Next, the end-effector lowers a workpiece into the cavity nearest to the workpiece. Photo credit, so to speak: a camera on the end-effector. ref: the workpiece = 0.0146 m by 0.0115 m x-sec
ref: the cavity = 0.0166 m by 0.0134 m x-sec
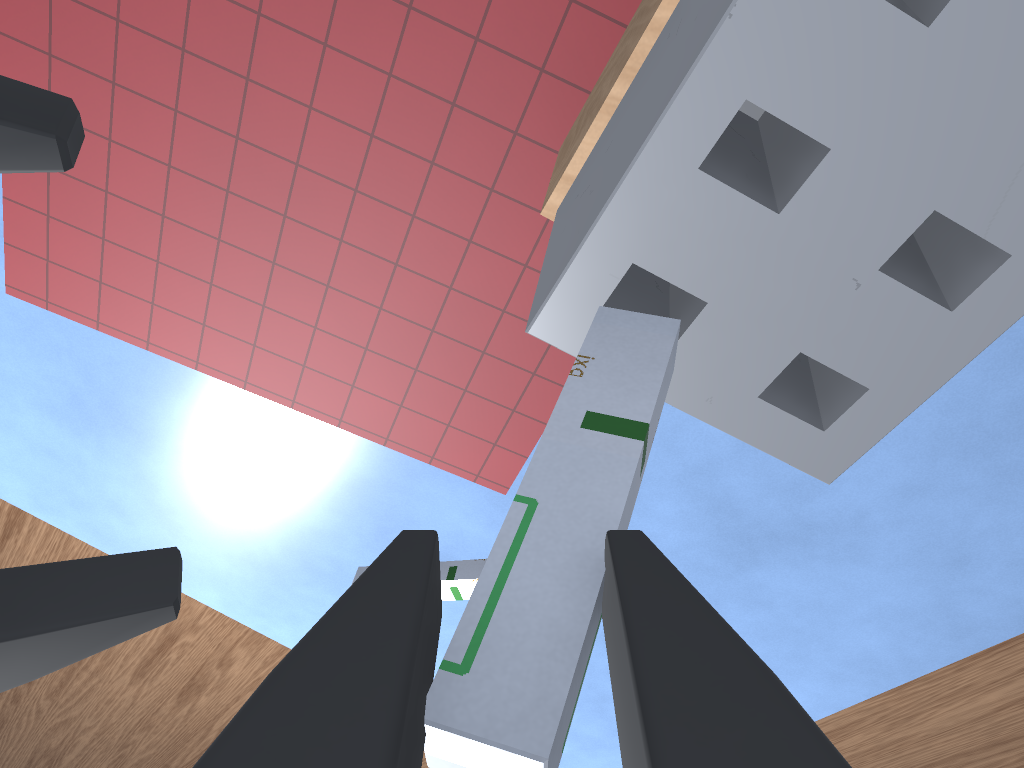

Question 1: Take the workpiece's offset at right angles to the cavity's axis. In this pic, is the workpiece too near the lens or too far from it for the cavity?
Too near

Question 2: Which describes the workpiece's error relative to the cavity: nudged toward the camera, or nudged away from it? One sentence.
It's nudged toward the camera.

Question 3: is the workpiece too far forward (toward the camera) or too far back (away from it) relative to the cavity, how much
too far forward, 1.0 mm

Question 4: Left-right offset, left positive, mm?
2.3 mm

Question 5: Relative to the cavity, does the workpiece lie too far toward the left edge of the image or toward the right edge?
It lies too far toward the left edge.

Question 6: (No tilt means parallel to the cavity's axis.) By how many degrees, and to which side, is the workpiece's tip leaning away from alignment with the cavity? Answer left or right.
10 degrees, right

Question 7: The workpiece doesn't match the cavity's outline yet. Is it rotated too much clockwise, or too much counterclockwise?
It's rotated too much counterclockwise.

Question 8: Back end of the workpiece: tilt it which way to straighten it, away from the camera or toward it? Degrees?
Toward the camera, 2°
